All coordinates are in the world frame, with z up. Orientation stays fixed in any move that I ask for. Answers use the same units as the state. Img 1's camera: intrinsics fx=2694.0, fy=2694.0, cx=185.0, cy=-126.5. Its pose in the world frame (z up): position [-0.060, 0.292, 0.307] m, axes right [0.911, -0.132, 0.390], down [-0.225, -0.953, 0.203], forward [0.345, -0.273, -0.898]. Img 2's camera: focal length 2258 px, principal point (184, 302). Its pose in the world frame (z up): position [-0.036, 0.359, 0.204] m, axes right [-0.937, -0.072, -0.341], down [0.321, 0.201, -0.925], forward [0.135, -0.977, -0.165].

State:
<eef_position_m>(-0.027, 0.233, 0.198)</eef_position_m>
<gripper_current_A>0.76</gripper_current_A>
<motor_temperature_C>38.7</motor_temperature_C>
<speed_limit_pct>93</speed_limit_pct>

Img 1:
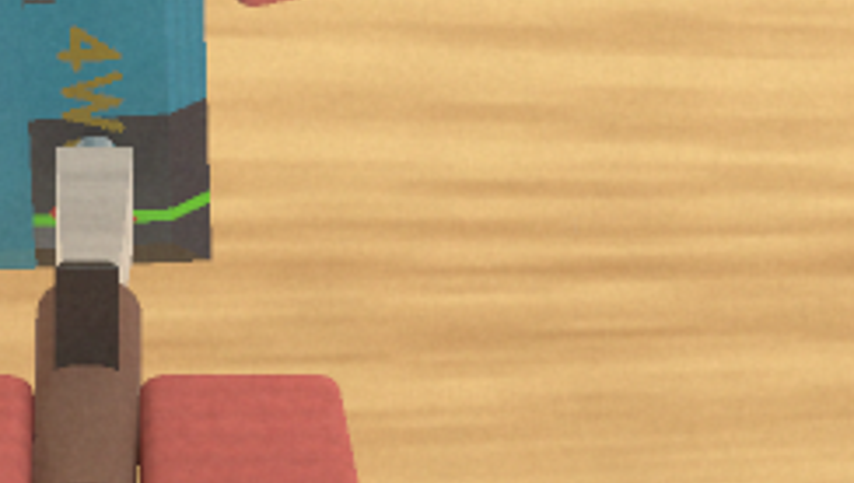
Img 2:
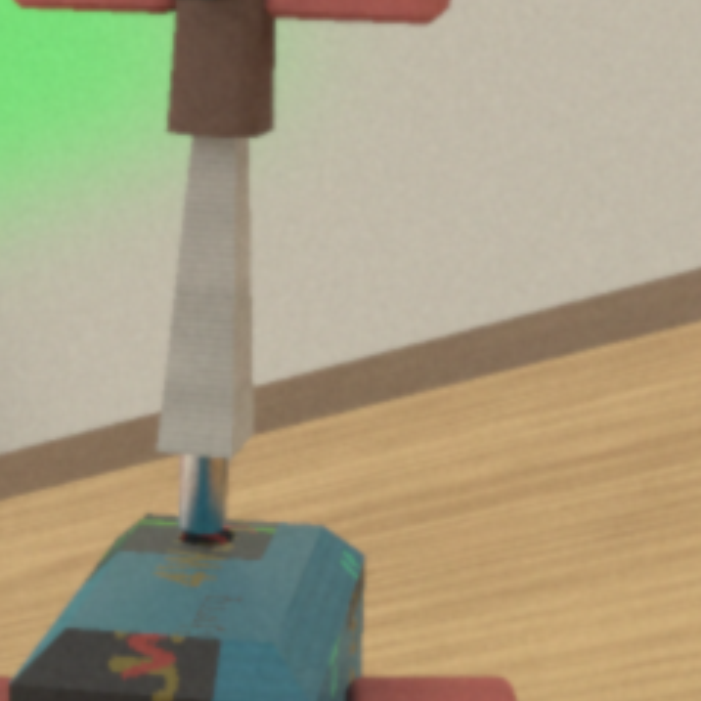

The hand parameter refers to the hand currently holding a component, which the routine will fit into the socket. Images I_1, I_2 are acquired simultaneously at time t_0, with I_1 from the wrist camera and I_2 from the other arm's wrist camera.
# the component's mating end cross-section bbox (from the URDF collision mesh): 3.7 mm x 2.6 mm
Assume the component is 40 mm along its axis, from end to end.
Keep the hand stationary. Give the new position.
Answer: (-0.027, 0.233, 0.198)
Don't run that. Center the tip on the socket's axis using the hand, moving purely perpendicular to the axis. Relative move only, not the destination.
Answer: (0.000, -0.002, 0.000)
